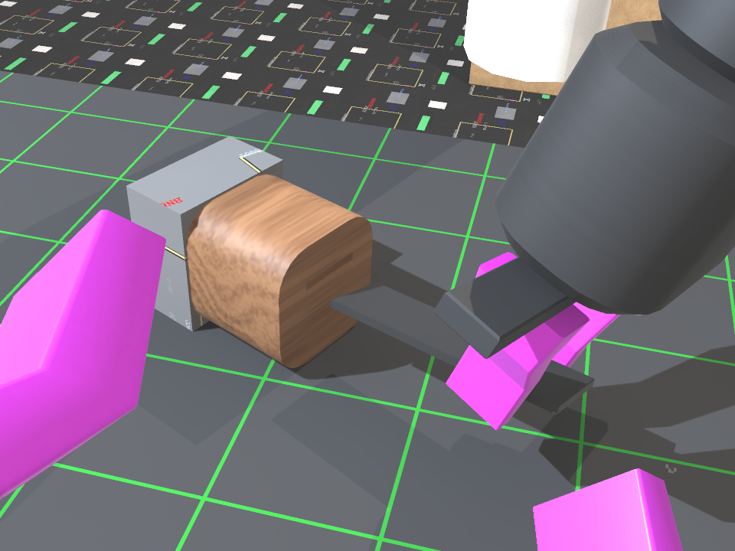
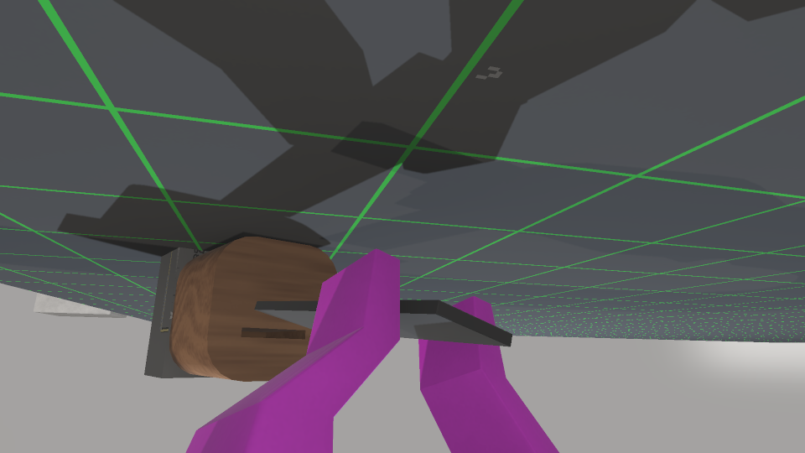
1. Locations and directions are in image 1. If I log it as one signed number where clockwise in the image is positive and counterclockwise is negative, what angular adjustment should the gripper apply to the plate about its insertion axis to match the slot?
-13.6°
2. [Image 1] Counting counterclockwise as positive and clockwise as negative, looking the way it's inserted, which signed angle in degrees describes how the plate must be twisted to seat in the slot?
13.6°
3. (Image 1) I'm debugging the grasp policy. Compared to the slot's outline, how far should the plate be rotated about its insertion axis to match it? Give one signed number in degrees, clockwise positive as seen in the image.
-13.6°
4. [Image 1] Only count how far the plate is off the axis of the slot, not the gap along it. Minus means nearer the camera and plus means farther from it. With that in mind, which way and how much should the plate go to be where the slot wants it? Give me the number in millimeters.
-4 mm
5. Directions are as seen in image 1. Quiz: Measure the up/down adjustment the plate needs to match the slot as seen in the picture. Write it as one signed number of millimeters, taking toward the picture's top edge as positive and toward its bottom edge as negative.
+3 mm
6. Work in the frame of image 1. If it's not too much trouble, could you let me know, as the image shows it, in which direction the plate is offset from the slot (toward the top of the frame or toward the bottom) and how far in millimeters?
Toward the bottom of the frame, 3 mm
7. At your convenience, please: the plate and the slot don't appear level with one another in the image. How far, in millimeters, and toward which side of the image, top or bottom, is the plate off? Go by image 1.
Toward the bottom, 3 mm
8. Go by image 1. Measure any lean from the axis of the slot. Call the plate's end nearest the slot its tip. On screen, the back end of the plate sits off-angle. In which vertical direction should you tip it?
Down
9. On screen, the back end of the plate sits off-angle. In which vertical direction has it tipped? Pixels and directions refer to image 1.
Up
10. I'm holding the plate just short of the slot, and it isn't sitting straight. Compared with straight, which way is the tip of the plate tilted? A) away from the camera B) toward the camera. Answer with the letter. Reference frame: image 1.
A
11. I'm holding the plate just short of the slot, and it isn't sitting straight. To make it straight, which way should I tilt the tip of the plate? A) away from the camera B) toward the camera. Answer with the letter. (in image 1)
B
